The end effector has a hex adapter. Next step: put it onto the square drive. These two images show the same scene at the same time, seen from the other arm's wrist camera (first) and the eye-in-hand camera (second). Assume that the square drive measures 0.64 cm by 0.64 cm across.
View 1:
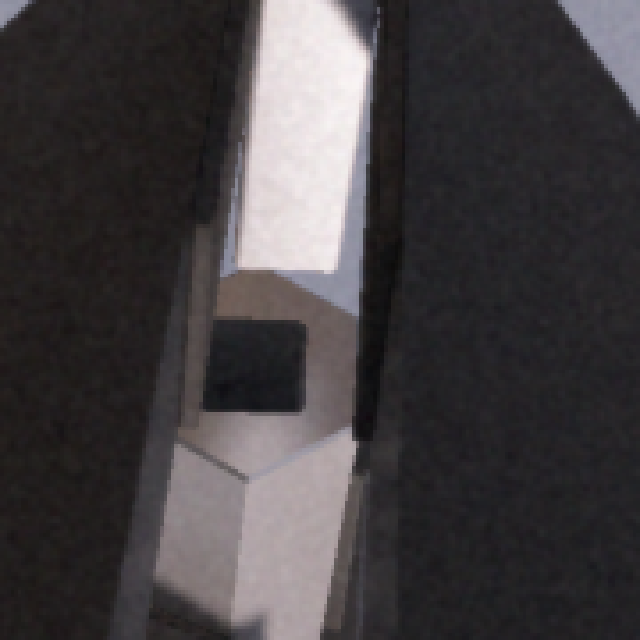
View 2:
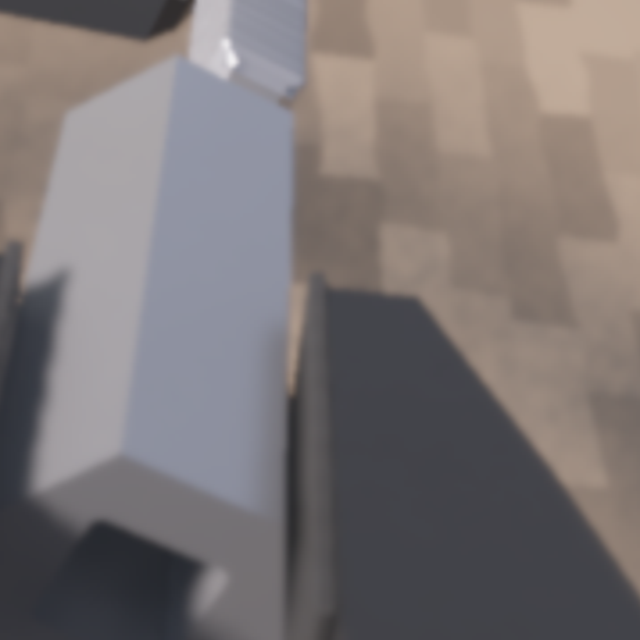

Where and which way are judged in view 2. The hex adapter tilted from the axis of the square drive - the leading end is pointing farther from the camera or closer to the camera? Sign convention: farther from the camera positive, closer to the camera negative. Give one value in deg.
0

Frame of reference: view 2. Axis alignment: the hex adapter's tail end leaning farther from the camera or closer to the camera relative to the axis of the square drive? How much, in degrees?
0°

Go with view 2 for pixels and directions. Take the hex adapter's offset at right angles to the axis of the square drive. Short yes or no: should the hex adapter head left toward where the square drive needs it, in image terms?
No

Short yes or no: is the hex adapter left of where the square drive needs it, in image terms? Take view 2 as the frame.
Yes
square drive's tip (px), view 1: (286, 237)
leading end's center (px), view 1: (253, 365)
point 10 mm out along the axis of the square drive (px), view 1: (275, 325)
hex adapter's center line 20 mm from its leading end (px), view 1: (236, 516)
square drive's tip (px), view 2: (243, 104)
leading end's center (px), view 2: (182, 167)
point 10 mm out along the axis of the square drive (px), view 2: (237, 178)
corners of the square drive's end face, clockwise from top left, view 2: (227, 56), (296, 91), (258, 151), (190, 117)
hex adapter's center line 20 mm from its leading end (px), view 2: (159, 349)
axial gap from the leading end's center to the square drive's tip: 0.95 cm
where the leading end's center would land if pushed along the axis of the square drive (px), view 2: (190, 97)
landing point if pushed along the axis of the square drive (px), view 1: (262, 281)
